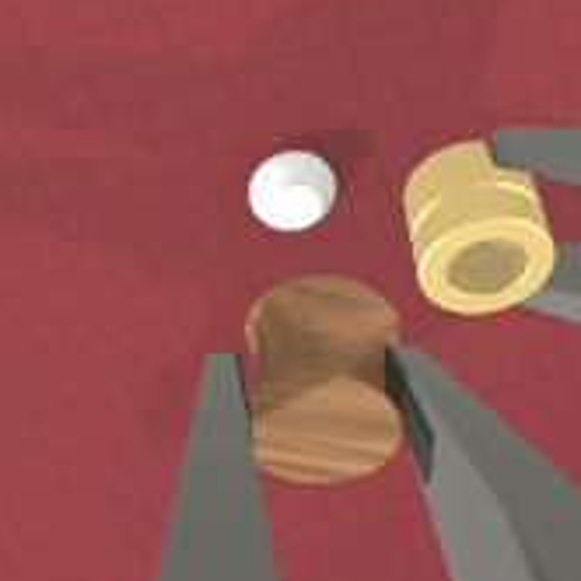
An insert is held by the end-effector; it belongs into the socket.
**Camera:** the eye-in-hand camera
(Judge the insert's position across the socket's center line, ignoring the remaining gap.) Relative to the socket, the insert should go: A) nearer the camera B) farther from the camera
B

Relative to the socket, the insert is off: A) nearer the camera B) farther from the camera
A

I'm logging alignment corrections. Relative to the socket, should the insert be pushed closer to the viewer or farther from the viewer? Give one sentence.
It should be pushed farther from the viewer.

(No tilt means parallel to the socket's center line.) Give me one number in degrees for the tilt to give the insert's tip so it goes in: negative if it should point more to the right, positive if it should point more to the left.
+5°

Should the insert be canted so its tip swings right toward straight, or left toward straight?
Left

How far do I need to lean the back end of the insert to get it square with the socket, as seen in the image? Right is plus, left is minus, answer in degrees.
5°

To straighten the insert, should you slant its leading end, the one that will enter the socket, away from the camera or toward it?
toward

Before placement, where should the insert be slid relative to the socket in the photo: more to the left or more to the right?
It should be slid more to the right.
